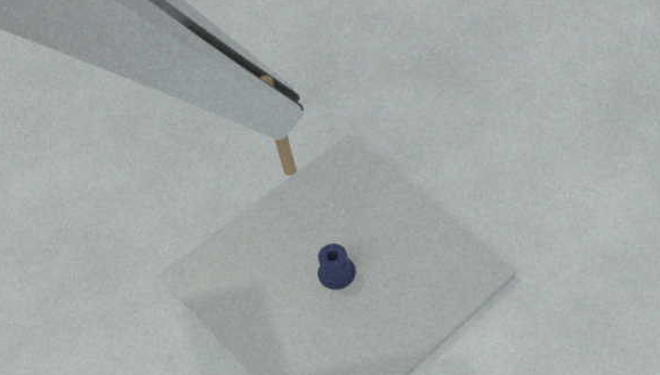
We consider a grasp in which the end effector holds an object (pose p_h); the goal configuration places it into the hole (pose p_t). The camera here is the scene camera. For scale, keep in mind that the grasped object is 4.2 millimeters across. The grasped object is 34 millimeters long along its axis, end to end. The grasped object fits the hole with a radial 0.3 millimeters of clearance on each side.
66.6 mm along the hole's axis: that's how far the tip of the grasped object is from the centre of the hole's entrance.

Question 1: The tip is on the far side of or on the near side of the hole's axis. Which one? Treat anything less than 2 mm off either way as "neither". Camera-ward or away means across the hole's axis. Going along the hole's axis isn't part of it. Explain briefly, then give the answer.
Tip at (290, 172), hole at (332, 255)
Gap along the axis ≈ 66.6 mm
Pushed straight in, it lands at (321, 275)
Its miss has a component of 16.3 px to the near side
Scale that way ≈ 2.15 px/mm
Offset = 16.3 / 2.15 = 7.6 mm
=> Near side
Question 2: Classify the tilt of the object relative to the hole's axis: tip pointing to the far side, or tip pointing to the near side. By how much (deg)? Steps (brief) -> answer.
If it were straight, the object would be seen about 39° from end-on
It's seen about 56° from end-on
Its upper end leans 56 - 39 = 17° to the far side, so its tip points to the near side
=> 17° to the near side
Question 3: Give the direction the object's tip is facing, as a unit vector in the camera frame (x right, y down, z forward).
[0.08, 0.74, 0.67]
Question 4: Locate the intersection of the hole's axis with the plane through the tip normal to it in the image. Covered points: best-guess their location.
(304, 150)
